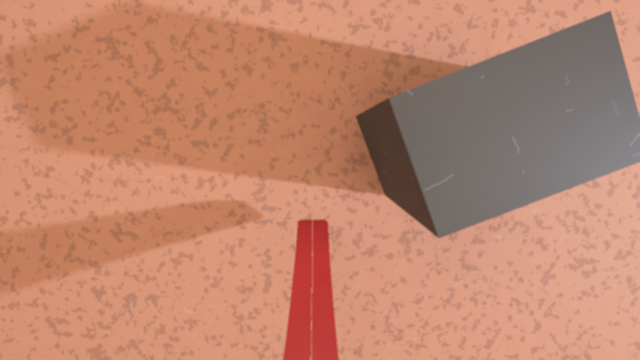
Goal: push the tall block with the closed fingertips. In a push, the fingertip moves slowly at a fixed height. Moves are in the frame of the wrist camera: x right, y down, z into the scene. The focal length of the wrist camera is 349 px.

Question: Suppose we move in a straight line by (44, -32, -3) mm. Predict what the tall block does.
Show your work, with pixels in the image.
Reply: The push goes from (312, 225) to (432, 138).
In the image, it goes mostly right.
The center of mass is at (462, 131). Projected to the push's height, it's at (442, 132).
The push's line passes through the center of mass.
Pushing right, through the center of mass, slides it with almost no turn.
Answer: It slides along with almost no turn.

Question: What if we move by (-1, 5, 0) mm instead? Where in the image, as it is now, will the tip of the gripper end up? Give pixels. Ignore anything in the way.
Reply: (309, 237)

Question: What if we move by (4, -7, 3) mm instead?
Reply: (322, 205)

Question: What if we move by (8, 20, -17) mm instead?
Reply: (336, 292)

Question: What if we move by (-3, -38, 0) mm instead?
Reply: (306, 124)

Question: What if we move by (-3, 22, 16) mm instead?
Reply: (307, 271)

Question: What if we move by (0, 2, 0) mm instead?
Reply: (312, 229)
